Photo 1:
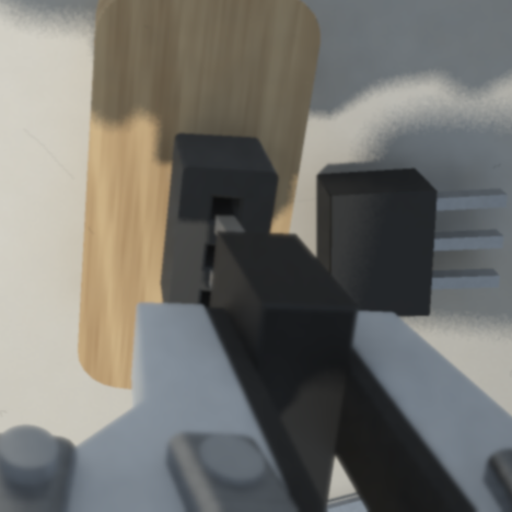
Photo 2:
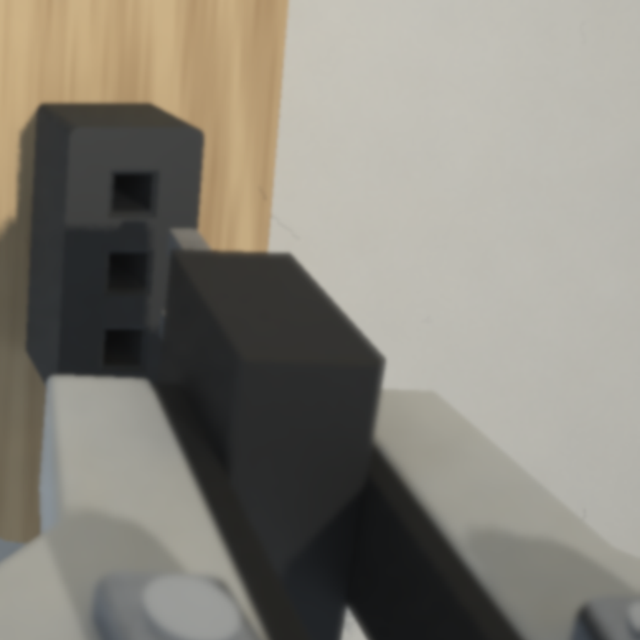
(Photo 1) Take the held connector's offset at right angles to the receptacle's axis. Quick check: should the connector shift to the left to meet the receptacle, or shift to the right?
It should shift to the right.
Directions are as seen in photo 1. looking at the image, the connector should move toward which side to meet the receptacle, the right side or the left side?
the right side
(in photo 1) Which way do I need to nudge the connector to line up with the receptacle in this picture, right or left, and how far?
Right, 0.8 mm
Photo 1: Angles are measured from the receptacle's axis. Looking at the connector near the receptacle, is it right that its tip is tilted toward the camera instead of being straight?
No
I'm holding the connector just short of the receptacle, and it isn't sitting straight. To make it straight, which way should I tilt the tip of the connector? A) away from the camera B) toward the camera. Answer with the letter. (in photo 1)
B
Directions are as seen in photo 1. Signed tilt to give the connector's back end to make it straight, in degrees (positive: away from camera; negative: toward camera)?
+3°
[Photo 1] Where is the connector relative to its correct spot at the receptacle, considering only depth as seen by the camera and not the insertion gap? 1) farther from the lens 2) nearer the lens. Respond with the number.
2
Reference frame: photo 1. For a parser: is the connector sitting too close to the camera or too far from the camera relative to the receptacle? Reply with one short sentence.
It is too close to the camera.
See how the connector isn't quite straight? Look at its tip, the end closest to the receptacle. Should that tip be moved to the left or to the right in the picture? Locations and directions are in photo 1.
Right
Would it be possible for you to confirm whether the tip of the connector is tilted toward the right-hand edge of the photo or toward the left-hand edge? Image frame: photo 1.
It is tilted toward the left-hand edge.
